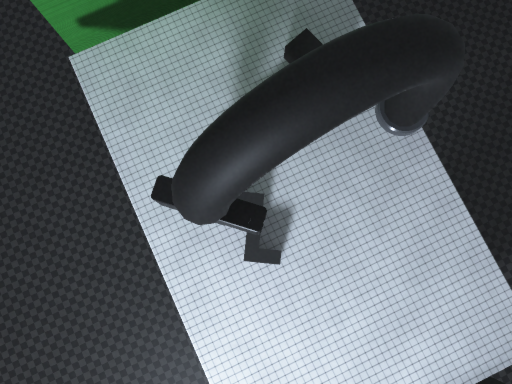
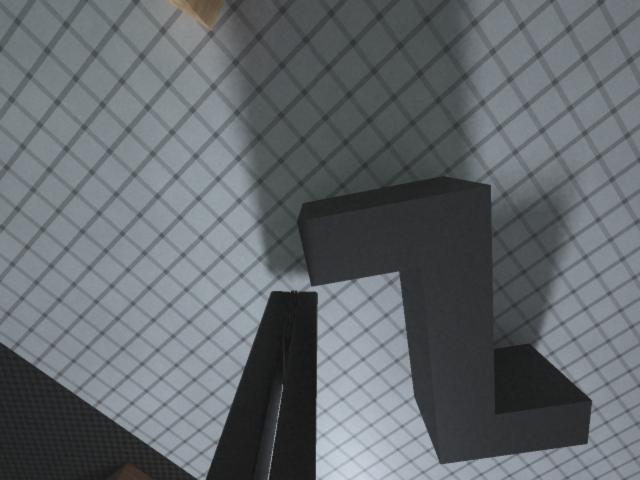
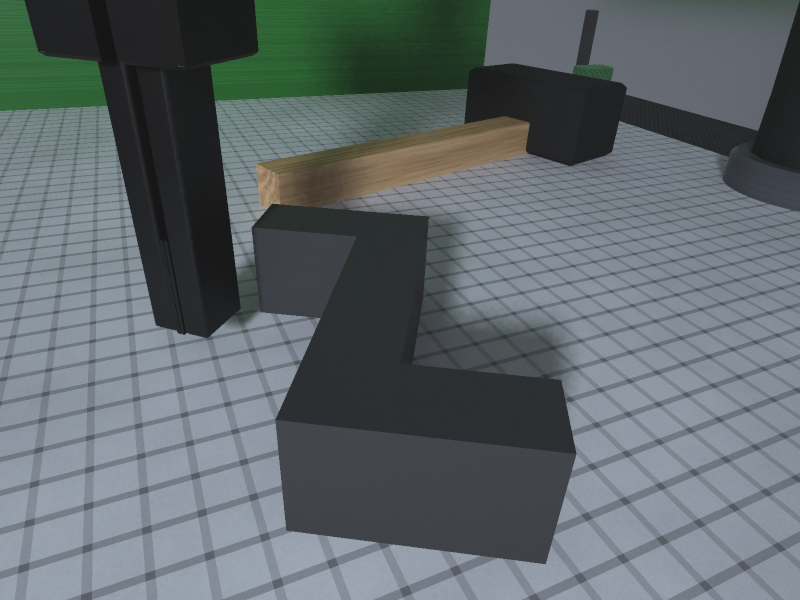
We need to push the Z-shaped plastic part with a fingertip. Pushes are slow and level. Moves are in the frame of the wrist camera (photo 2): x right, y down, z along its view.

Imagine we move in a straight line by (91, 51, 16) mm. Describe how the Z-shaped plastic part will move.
It slides, and turns counterclockwise by about 25° (seen from above).

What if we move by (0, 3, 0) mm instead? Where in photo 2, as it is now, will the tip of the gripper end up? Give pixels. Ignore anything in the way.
(294, 317)
